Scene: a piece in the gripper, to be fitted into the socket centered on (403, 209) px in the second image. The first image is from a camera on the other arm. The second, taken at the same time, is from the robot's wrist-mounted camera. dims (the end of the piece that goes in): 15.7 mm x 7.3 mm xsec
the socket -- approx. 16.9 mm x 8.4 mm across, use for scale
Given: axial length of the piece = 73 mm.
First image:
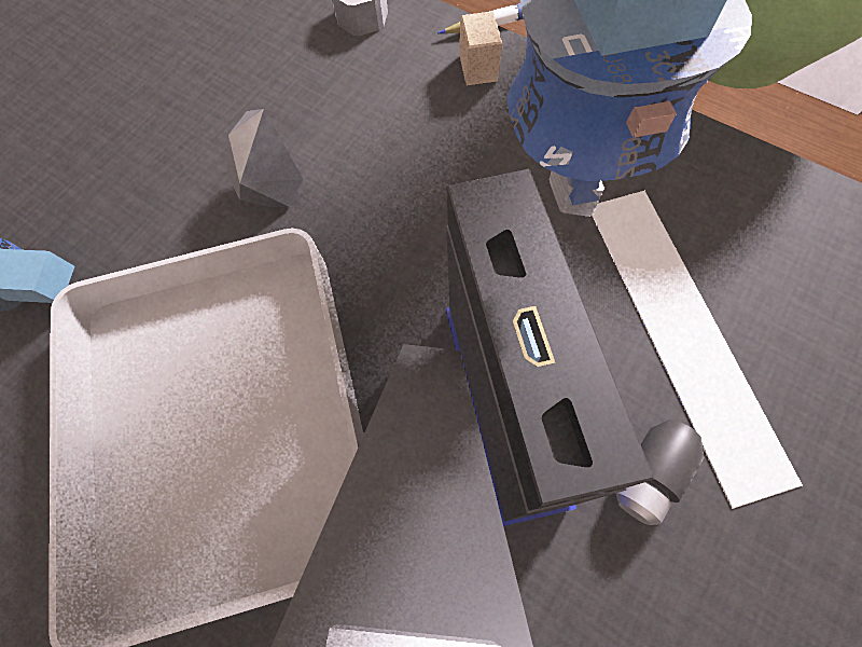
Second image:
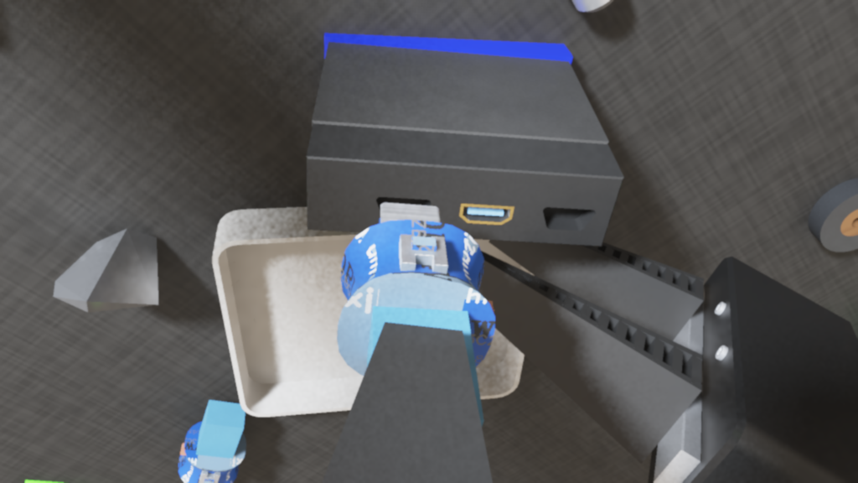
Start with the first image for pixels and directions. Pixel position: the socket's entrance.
(504, 255)
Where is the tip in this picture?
(568, 193)
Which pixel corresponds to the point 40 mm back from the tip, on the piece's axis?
(621, 32)
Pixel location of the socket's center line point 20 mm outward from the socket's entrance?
(511, 209)
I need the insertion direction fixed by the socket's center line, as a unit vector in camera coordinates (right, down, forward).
[0.05, 0.42, 0.91]
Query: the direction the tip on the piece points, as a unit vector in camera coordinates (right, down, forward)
[0.06, 0.40, 0.92]
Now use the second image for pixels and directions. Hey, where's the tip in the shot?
(408, 214)
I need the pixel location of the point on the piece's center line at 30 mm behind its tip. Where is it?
(413, 289)
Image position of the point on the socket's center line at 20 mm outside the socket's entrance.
(403, 249)
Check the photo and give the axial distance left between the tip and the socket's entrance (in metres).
0.022 m
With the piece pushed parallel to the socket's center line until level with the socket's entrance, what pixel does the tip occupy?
(407, 171)
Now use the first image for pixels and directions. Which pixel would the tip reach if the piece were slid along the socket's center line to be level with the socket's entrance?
(551, 245)
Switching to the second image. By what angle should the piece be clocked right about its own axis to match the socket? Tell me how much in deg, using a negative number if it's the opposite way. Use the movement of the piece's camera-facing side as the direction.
-2
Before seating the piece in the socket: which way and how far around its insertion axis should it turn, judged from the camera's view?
counterclockwise 2°
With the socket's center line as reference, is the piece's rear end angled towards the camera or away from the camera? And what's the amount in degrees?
away, 1°
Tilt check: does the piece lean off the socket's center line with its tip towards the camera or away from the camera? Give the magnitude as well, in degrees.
towards, 1°
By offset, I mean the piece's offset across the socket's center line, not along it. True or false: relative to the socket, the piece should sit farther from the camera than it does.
True
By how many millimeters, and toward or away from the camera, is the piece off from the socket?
14 mm toward the camera.
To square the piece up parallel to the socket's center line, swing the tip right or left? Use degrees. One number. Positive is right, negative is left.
+1
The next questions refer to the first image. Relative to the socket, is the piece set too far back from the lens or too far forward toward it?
Too far back from the lens, 6 mm.
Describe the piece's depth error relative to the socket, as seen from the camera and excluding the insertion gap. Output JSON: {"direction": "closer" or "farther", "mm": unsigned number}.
{"direction": "farther", "mm": 6}
